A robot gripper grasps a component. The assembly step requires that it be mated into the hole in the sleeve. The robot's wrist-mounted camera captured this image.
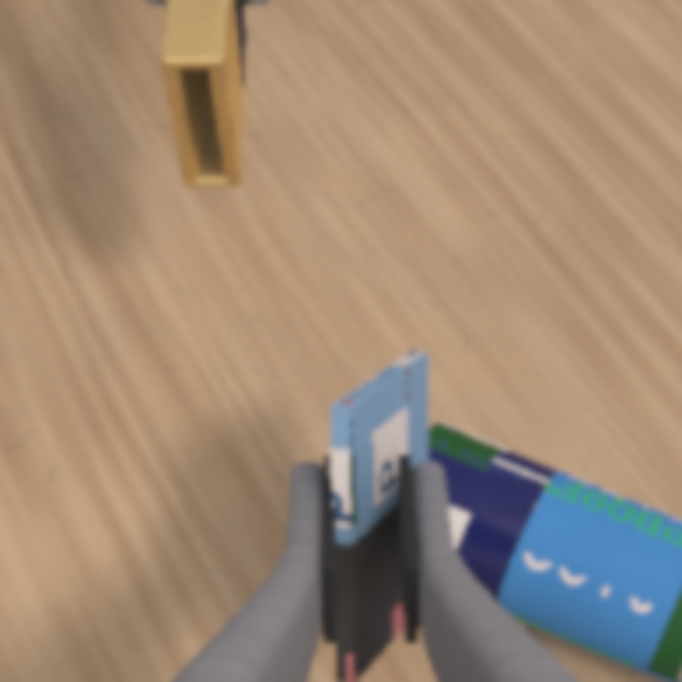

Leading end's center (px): x=382, y=376
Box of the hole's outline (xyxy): [179, 71, 224, 181]
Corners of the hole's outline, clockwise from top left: x=179, y=71, x=208, y=71, x=224, y=181, x=198, y=181
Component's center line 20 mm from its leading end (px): x=383, y=545
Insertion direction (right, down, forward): [-0.06, -0.82, 0.57]
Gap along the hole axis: 32.1 mm
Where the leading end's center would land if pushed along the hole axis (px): x=375, y=124
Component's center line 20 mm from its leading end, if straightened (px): x=388, y=553
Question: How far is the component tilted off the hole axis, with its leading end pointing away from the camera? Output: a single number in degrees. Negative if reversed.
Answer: -37
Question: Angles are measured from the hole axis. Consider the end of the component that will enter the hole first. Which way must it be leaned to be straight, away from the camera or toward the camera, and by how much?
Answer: Away from the camera, 37°
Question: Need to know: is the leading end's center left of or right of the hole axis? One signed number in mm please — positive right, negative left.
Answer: +20.7
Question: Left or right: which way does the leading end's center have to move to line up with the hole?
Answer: Left
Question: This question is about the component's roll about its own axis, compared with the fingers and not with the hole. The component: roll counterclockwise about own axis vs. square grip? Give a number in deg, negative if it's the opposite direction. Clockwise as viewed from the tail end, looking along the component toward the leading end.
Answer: +22
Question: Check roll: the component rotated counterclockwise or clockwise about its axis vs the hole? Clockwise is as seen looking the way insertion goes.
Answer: Counterclockwise
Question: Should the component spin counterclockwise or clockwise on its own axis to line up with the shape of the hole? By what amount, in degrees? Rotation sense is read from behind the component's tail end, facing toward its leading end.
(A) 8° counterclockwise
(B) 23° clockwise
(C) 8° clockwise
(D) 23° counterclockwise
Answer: B
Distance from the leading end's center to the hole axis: 20.8 mm
